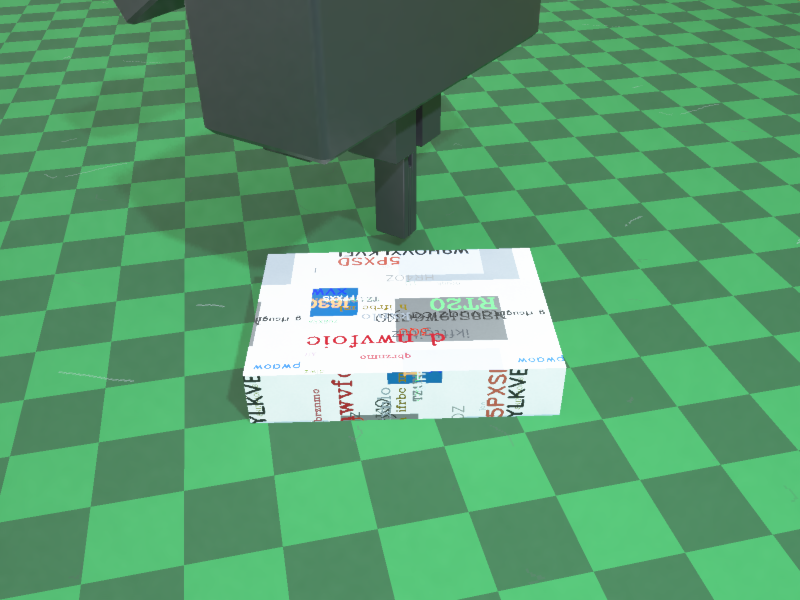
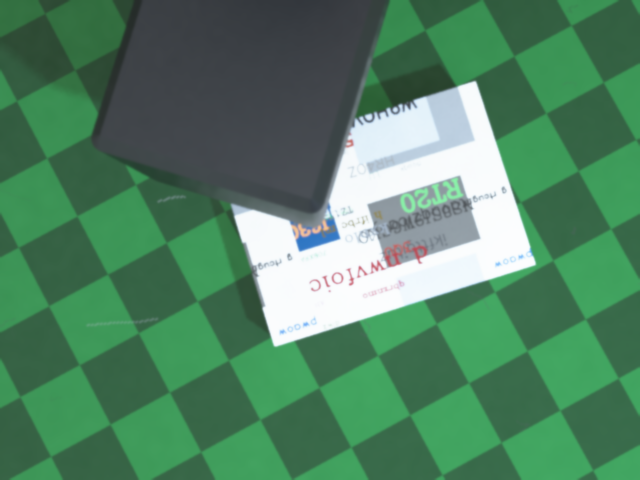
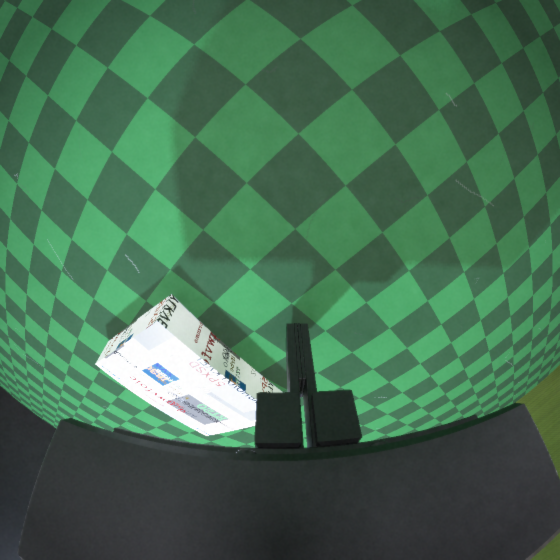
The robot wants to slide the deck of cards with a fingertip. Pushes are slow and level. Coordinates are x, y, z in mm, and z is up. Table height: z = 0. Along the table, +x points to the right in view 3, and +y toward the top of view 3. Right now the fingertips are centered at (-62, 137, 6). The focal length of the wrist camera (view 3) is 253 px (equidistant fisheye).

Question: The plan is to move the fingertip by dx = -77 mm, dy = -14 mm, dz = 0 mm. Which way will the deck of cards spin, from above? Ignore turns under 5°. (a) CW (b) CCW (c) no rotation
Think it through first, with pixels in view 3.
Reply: The push goes from (296, 333) to (150, 348).
In view 3, it goes mostly left.
The center of mass is at (190, 383). Projected to the push's height, it's at (192, 378).
The push's line passes above the center of mass.
Pushing left, above the center of mass, turns it counterclockwise.
Answer: b
